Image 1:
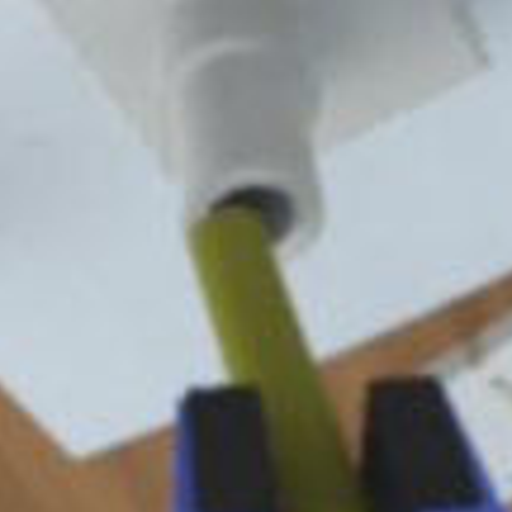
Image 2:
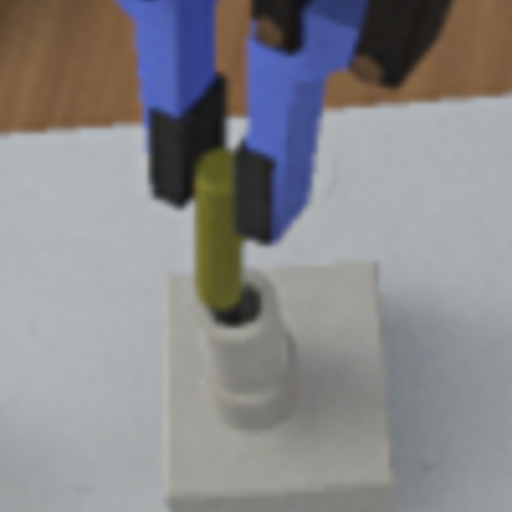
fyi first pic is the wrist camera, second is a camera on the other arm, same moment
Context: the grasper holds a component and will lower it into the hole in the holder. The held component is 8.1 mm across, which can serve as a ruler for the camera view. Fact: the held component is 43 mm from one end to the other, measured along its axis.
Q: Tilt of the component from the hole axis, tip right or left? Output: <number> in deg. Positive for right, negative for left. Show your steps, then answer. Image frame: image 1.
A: Tip at [224, 233]
30 mm back along its center line: [294, 437]
If it were straight, that would be at [244, 443]
The difference has a component of 49.9 px right
At about 11.41 px/mm, that's 49.9 / 11.41 = 4.4 mm
Its rear end leans asin(4.4 / 30) = 8° that way, so its tip points left
Final answer: -8
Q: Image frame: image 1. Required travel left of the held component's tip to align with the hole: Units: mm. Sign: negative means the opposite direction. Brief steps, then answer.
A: Tip at [224, 233], hole at [253, 221]
Gap along the axis ≈ 2.0 mm
Pushed straight in, it lands at [223, 221]
Its miss has a component of 29.9 px left
Scale that way ≈ 9.62 px/mm
Offset = 29.9 / 9.62 = 3.1 mm
Final answer: -3.1
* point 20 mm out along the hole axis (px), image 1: [269, 352]
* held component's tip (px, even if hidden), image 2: [218, 290]
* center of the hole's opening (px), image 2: [235, 303]
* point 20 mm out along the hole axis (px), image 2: [221, 244]
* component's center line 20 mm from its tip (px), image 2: [220, 237]
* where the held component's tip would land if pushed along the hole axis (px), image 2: [220, 295]
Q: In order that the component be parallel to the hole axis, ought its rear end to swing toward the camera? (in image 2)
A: no
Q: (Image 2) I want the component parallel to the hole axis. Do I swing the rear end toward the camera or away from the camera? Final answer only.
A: away
